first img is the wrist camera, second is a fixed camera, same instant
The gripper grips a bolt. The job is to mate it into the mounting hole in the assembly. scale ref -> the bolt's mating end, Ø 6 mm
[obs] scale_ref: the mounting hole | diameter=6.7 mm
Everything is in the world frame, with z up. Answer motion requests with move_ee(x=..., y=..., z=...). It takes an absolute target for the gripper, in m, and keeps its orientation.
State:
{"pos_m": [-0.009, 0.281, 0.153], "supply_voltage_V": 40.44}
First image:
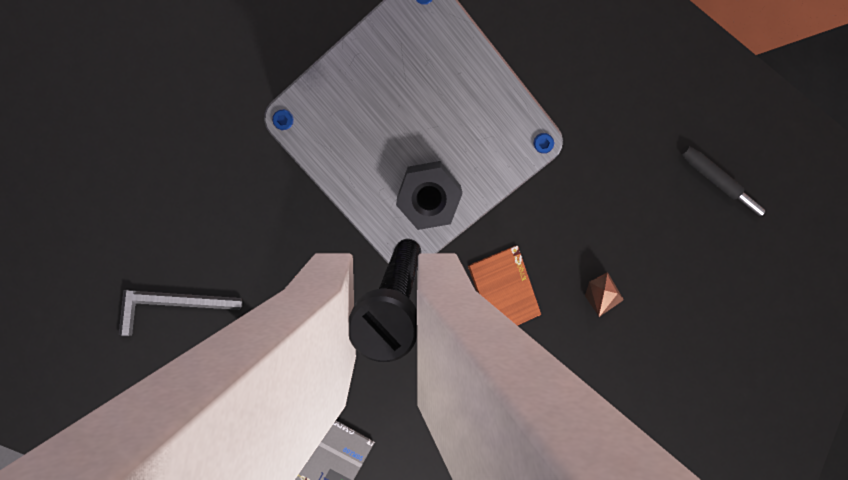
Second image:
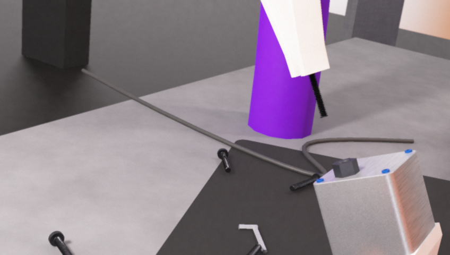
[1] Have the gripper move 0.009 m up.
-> move_ee(x=-0.009, y=0.281, z=0.162)
